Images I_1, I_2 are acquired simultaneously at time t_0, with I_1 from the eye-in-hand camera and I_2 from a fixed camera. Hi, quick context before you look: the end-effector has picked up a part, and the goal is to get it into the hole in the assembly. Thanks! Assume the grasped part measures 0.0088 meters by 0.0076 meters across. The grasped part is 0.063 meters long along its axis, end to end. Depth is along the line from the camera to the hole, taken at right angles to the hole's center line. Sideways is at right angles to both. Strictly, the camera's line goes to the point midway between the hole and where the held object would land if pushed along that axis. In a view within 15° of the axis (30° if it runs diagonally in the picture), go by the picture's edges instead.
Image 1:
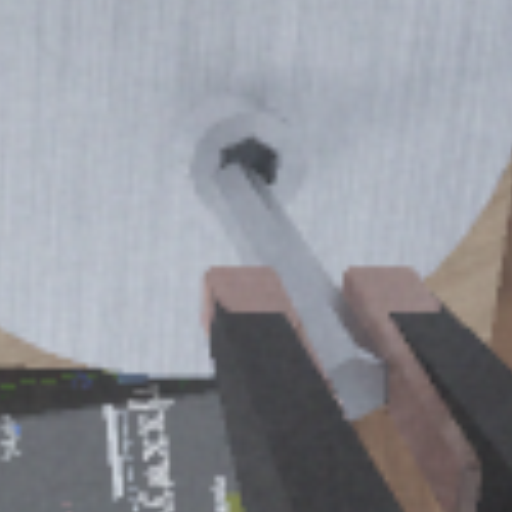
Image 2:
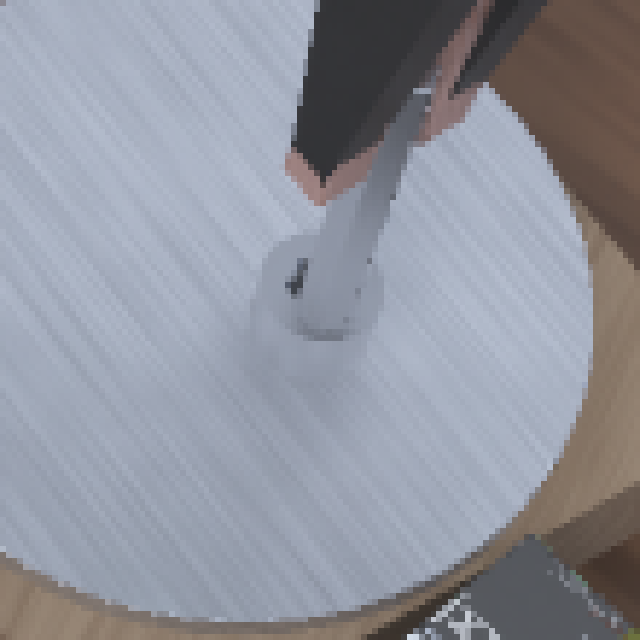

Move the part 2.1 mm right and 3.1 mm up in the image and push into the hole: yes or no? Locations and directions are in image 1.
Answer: No. Roll the part 3° clockwise, as seen from its tail end. Then make that move, and slide it straight in.
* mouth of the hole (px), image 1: (248, 167)
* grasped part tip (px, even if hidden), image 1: (233, 187)
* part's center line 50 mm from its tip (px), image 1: (323, 334)
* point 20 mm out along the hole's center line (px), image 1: (279, 215)
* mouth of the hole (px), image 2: (321, 285)
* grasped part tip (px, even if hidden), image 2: (324, 308)
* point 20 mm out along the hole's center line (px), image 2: (347, 212)
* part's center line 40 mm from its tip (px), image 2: (376, 158)
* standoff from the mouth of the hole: 0.1 mm
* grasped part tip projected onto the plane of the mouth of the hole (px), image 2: (324, 308)
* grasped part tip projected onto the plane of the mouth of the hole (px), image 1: (233, 186)
